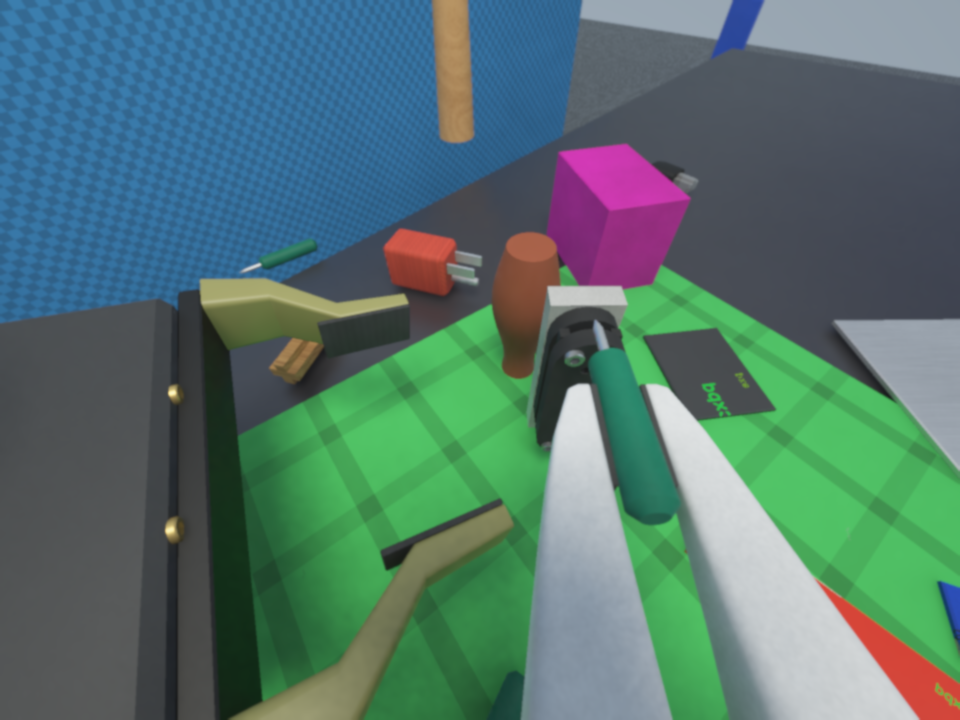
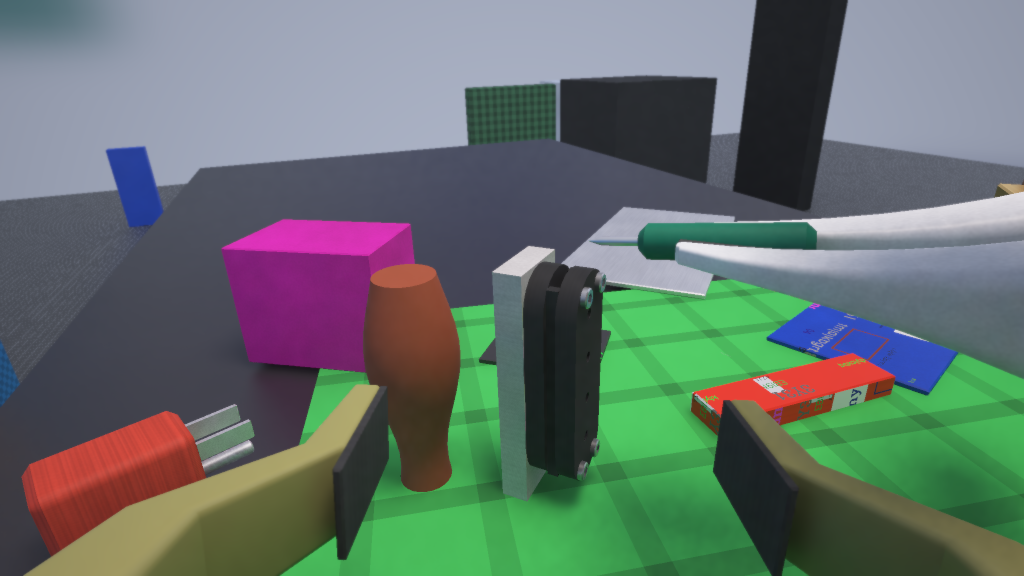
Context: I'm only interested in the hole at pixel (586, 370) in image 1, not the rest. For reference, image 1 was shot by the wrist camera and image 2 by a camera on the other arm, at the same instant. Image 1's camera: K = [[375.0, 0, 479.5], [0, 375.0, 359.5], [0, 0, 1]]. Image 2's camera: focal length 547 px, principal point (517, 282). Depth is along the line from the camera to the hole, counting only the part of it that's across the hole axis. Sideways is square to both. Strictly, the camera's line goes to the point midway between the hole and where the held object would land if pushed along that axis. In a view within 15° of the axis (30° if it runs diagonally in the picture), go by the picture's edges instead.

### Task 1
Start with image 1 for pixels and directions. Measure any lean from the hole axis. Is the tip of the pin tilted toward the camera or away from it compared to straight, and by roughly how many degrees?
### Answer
Away from the camera, 6.6°
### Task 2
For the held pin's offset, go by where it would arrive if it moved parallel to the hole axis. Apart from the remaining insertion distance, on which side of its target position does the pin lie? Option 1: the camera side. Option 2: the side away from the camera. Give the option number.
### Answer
1
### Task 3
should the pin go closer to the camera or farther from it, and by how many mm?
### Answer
farther from the camera, 21.6 mm
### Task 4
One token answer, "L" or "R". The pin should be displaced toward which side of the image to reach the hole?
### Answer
L
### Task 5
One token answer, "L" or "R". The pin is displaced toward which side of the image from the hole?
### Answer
R
